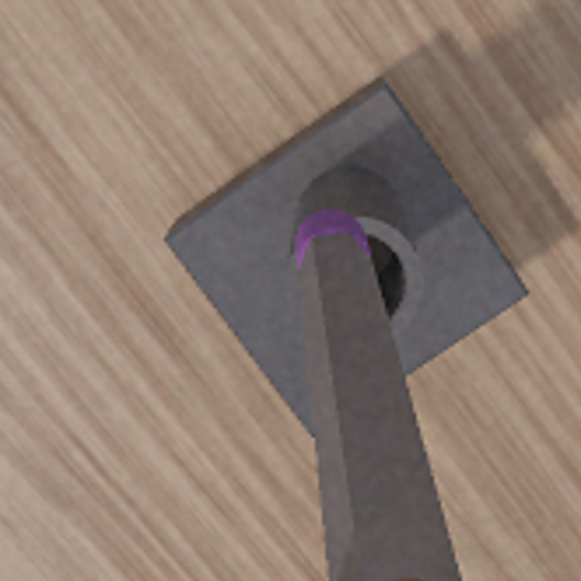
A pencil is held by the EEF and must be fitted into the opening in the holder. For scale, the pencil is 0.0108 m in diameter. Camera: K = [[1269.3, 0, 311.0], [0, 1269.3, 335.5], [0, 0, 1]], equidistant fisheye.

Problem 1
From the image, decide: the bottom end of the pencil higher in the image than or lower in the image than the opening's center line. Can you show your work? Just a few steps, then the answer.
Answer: Leading end at [330, 241], opening at [354, 283]
Gap along the axis ≈ 13.9 mm
Pushed straight in, it lands at [330, 223]
Its miss has a component of 60.0 px toward the top of the picture
Scale that way ≈ 5.91 px/mm
Offset = 60.0 / 5.91 = 10.2 mm
Answer: Higher
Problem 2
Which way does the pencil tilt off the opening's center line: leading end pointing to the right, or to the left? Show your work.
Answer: Leading end at [330, 241]
50 mm back along its center line: [353, 362]
If it were straight, that would be at [329, 330]
The difference has a component of 24.0 px to the right
At about 8.63 px/mm, that's 24.0 / 8.63 = 2.8 mm
Its rear end leans asin(2.8 / 50) = 3° that way, so its leading end points to the left
Answer: Left
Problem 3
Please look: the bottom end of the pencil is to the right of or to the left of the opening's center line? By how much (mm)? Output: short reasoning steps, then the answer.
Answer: Leading end at [330, 241], opening at [354, 283]
Gap along the axis ≈ 13.9 mm
Pushed straight in, it lands at [330, 223]
Its miss has a component of 24.7 px to the left
Scale that way ≈ 6.06 px/mm
Offset = 24.7 / 6.06 = 4.1 mm
Answer: Left, 4.1 mm
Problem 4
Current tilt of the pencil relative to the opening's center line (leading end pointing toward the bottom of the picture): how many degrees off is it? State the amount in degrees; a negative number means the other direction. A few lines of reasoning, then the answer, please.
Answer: Leading end at [330, 241]
50 mm back along its center line: [353, 362]
If it were straight, that would be at [329, 330]
The difference has a component of 31.9 px toward the bottom of the picture
At about 8.27 px/mm, that's 31.9 / 8.27 = 3.9 mm
Its rear end leans asin(3.9 / 50) = 4° that way, so its leading end points toward the top of the picture
Answer: -4
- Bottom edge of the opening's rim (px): [354, 332]
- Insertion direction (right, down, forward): [0.02, -0.28, 0.96]
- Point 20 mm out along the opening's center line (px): [356, 315]
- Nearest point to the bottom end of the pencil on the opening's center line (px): [356, 305]
